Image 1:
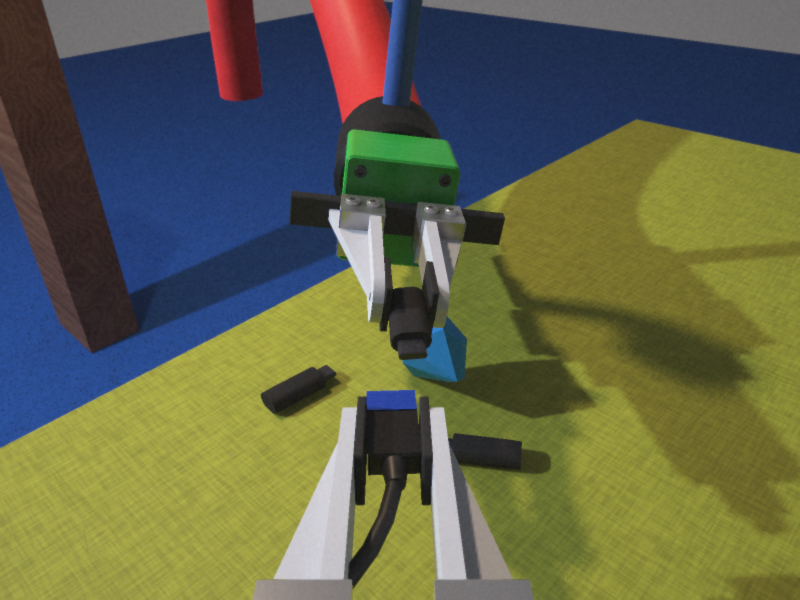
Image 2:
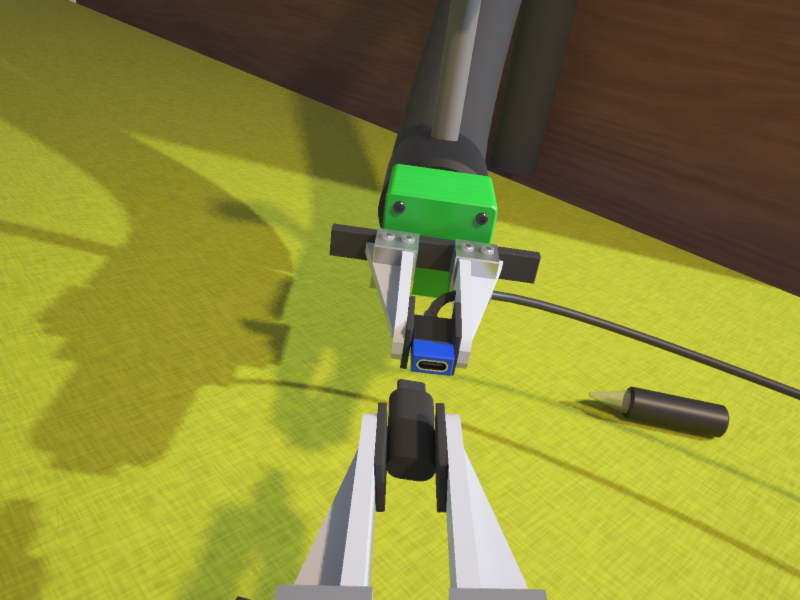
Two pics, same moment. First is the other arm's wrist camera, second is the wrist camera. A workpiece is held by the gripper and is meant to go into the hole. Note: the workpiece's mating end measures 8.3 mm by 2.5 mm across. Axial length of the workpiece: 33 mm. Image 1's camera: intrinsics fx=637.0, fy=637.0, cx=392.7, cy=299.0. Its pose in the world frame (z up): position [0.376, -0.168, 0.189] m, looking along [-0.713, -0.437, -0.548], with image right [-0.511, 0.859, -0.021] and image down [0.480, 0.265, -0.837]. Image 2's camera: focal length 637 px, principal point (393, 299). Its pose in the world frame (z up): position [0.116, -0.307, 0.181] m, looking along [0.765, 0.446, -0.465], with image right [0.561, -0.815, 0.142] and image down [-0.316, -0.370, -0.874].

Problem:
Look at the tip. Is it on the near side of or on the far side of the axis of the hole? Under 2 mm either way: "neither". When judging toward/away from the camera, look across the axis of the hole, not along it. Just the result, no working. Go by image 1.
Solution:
near side
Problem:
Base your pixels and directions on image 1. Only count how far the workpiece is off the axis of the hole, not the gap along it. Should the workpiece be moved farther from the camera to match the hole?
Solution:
Yes
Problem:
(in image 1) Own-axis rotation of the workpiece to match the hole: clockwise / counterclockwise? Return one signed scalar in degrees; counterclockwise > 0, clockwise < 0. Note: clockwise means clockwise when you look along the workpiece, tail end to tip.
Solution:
3
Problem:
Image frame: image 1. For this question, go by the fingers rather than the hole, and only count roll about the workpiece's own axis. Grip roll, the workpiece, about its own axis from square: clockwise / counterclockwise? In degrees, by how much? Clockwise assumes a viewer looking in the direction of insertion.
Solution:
clockwise, 11°
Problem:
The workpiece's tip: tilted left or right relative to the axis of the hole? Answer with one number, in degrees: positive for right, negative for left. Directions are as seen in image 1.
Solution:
0
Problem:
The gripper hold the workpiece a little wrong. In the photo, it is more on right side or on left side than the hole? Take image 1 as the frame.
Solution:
Right side
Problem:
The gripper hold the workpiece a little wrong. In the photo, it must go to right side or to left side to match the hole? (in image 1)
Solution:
Left side
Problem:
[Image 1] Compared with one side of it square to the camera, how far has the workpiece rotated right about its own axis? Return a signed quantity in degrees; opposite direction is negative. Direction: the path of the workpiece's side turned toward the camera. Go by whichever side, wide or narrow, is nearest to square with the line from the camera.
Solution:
3
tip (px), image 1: (412, 356)
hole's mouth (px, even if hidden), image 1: (390, 399)
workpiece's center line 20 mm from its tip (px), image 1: (408, 318)
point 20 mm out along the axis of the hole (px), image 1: (387, 355)
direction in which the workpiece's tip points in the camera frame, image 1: [0.04, 0.51, -0.86]
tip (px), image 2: (411, 383)
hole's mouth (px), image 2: (432, 365)
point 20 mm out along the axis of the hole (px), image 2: (434, 407)
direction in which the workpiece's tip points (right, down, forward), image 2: [0.03, -0.50, 0.86]
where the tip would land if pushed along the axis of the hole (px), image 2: (411, 354)
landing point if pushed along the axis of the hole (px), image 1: (416, 388)
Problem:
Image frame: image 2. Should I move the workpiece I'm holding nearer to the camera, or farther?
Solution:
I should move it farther.
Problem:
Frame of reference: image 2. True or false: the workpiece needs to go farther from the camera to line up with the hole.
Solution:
True
